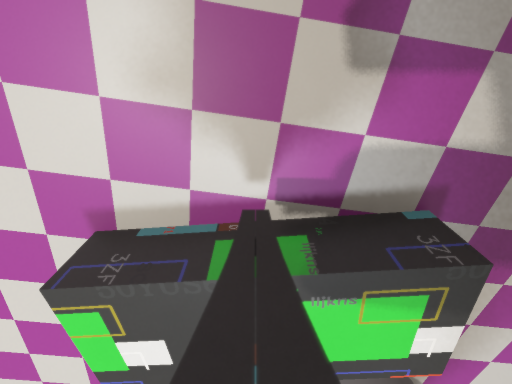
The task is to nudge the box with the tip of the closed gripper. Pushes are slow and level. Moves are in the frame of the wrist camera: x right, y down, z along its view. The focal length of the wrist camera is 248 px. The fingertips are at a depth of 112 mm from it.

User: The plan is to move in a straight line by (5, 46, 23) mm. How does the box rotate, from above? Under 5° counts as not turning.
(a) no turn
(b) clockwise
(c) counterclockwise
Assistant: a

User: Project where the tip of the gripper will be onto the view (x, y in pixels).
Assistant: (264, 301)

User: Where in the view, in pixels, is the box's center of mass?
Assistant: (263, 301)
